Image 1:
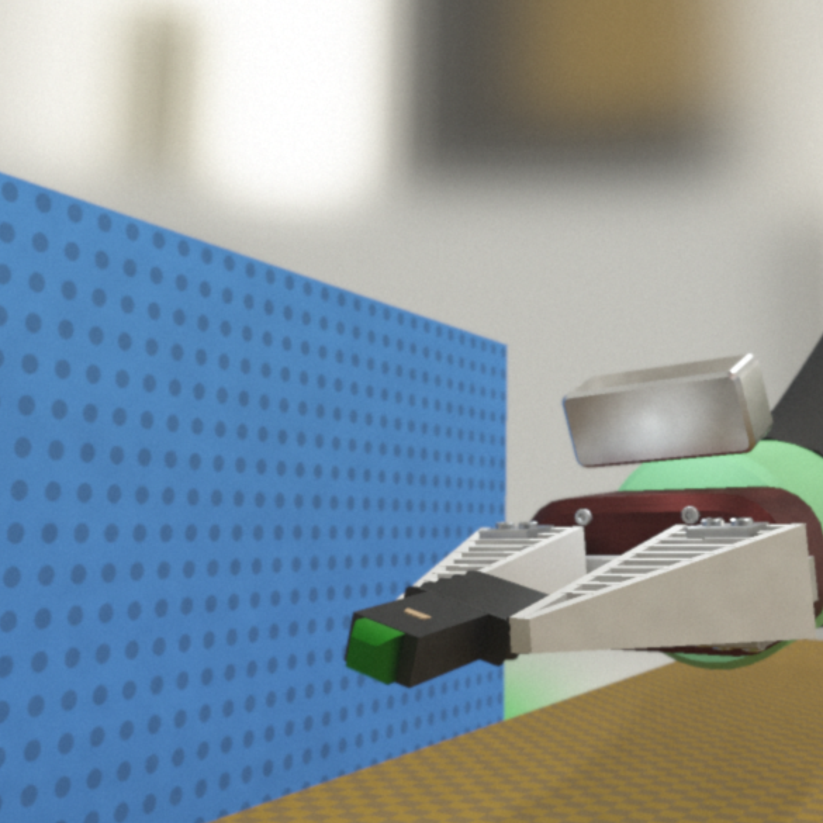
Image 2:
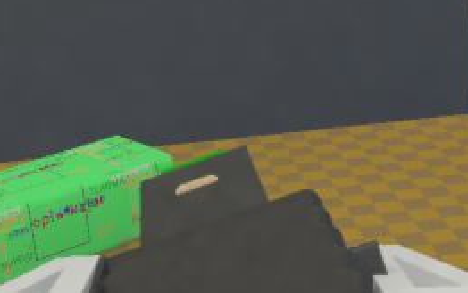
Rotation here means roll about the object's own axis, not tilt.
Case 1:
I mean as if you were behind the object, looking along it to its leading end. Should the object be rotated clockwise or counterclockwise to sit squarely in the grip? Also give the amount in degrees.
Clockwise, 17°

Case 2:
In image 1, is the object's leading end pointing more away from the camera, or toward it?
Toward

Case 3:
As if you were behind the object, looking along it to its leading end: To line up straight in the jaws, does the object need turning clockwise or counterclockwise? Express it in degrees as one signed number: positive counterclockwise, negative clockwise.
-17
